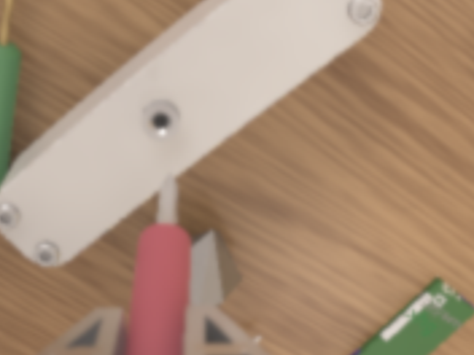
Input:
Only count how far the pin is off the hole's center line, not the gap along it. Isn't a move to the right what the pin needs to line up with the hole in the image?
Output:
No
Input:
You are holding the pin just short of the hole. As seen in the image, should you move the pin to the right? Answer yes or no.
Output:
No
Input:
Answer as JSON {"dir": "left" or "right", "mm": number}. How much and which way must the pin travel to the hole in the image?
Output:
{"dir": "left", "mm": 3.5}
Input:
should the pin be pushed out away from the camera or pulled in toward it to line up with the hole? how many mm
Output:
pulled in toward the camera, 4.9 mm
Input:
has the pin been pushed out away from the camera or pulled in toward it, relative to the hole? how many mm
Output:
pushed out away from the camera, 4.9 mm
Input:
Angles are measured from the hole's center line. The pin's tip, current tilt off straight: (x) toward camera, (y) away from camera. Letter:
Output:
x
